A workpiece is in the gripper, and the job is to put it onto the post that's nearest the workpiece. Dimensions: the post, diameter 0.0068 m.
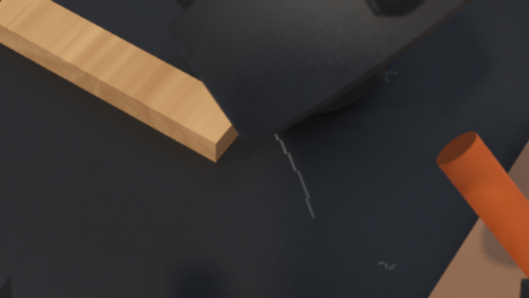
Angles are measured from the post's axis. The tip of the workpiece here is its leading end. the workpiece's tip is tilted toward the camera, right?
yes
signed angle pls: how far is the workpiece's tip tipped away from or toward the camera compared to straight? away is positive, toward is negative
-9°
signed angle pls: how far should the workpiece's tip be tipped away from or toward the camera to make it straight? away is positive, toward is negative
+9°
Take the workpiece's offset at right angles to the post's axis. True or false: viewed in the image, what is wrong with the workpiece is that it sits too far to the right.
False
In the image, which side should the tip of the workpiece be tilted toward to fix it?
Right
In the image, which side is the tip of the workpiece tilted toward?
Left
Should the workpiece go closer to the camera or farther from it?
Closer
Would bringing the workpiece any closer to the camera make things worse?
No
